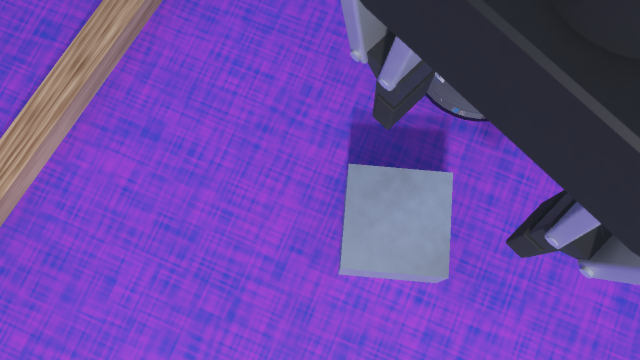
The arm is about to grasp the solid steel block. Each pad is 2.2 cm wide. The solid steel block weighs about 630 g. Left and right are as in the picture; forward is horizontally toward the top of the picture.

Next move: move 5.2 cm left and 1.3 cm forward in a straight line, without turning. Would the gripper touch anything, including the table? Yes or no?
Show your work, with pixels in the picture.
Path of the gripper's tip: (464, 165) to (340, 134)
Height above the table: 6.8 cm to 6.8 cm
Nothing is in the way.
Answer: No
